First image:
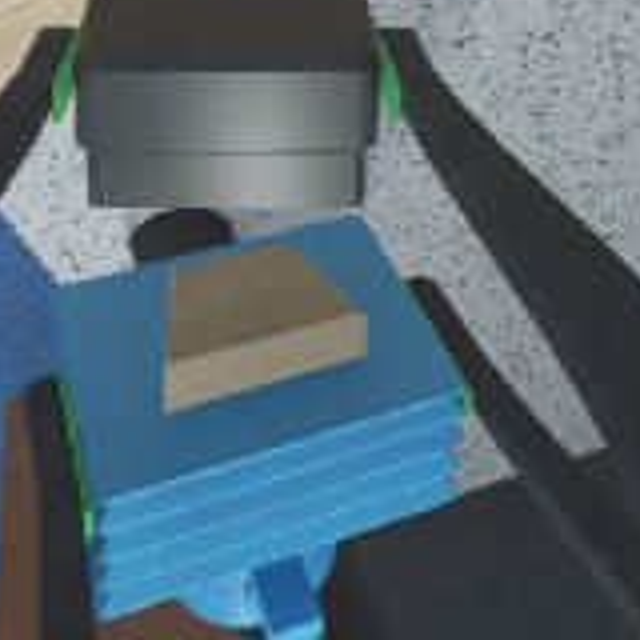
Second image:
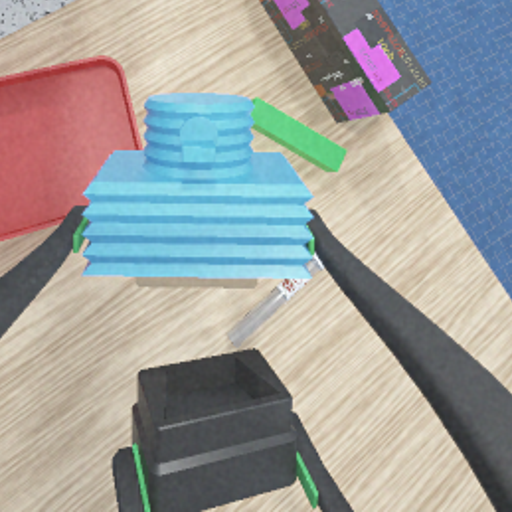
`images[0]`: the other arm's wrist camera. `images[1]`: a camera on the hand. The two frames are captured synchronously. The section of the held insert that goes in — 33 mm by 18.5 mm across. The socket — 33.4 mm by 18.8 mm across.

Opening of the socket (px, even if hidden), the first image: (226, 152)
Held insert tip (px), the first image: (249, 293)
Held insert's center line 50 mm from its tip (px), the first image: (246, 538)
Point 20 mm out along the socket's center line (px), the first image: (226, 265)
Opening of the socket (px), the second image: (212, 383)
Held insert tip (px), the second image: (196, 272)
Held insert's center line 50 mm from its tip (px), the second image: (198, 99)
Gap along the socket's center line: 30 mm
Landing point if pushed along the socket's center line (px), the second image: (195, 375)
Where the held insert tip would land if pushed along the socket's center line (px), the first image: (250, 131)
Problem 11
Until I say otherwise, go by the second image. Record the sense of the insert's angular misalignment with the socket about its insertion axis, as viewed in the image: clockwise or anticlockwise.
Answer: clockwise
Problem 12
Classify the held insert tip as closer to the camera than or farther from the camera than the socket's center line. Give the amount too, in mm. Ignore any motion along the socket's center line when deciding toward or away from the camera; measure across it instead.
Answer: Farther, 3 mm
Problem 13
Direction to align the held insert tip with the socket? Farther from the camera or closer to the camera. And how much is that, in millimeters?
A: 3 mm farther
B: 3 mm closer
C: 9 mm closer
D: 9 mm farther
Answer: B
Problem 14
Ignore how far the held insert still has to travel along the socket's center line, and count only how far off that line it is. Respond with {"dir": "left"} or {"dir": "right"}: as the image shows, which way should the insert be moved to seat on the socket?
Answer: {"dir": "right"}
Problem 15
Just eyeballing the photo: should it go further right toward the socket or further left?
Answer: It should go further right.
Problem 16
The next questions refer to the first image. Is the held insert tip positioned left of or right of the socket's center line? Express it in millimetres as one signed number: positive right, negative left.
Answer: 4
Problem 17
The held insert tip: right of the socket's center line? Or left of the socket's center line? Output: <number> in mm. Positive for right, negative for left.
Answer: 4
